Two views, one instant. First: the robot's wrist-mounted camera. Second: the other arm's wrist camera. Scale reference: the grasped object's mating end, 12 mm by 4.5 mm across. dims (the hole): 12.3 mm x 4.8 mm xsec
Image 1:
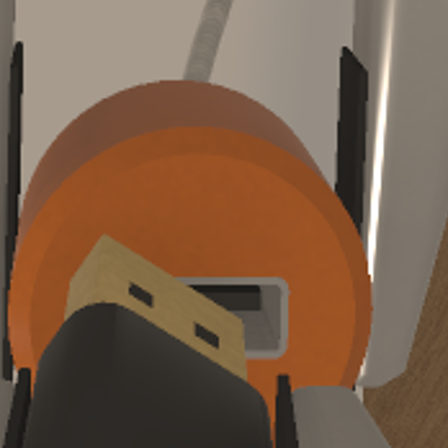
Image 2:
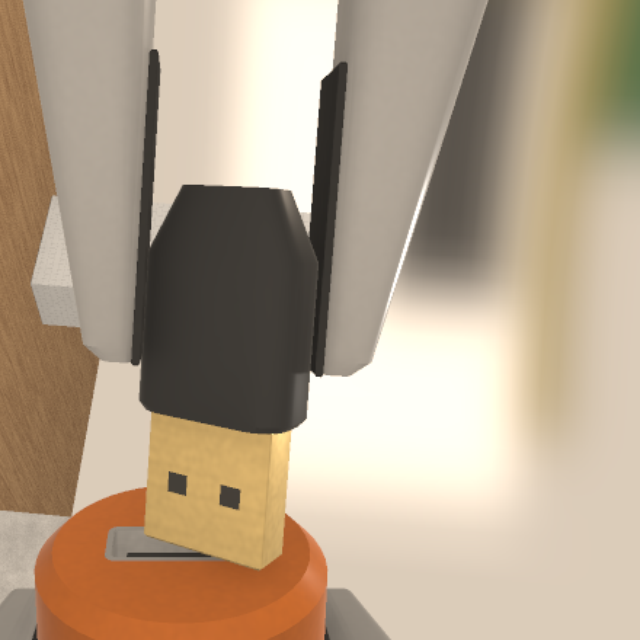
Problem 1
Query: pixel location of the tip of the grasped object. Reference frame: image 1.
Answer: (156, 300)
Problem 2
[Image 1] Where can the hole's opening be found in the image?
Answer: (195, 317)
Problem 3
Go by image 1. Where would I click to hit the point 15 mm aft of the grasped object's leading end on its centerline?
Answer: (152, 419)
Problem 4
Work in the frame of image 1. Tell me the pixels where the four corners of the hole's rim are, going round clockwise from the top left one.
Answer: (111, 284), (281, 284), (279, 350), (109, 351)
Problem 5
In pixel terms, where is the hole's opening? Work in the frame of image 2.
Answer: (179, 543)
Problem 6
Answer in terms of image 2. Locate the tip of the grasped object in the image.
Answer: (211, 545)
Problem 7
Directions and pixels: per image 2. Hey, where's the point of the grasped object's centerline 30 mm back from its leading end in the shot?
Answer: (234, 211)
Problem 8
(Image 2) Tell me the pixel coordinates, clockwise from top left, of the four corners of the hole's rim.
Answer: (114, 530), (244, 530), (248, 557), (110, 557)
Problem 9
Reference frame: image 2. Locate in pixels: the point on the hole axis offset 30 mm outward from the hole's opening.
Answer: (179, 218)
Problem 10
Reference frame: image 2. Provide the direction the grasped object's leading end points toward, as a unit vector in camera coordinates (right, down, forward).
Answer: [-0.06, 0.99, 0.09]
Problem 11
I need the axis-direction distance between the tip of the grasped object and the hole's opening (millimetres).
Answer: 1 mm
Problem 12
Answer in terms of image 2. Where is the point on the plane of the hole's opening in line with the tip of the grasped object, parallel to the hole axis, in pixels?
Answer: (211, 551)
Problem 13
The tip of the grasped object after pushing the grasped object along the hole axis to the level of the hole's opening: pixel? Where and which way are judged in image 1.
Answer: (156, 297)
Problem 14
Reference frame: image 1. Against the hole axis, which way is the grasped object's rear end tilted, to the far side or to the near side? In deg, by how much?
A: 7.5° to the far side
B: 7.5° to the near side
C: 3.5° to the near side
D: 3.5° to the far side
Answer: A
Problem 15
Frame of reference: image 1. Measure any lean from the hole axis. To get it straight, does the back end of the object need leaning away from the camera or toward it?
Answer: Toward the camera
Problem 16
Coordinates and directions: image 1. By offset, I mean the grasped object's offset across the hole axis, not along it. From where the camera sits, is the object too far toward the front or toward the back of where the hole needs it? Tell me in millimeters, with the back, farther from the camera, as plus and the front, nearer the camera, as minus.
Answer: -2 mm
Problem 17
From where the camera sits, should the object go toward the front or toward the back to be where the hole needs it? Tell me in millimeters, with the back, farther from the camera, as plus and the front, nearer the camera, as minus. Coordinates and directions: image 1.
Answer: +2 mm
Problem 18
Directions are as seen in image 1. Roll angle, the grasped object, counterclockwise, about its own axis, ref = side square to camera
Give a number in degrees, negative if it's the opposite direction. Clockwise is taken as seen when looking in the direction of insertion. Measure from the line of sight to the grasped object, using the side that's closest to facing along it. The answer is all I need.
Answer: -32.0
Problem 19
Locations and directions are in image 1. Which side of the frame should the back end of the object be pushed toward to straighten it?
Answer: Right
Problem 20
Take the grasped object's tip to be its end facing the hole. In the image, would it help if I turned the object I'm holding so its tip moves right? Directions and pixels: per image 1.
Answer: No
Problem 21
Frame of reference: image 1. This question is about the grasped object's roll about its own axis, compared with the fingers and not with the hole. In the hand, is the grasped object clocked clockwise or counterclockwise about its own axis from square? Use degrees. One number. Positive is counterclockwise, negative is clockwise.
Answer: -32.0
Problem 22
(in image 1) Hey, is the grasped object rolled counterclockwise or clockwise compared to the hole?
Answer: clockwise
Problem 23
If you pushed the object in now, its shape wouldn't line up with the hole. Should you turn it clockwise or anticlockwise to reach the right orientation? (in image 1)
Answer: Turn it anticlockwise.
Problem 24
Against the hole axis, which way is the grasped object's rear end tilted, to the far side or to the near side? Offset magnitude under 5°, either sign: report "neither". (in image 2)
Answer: far side
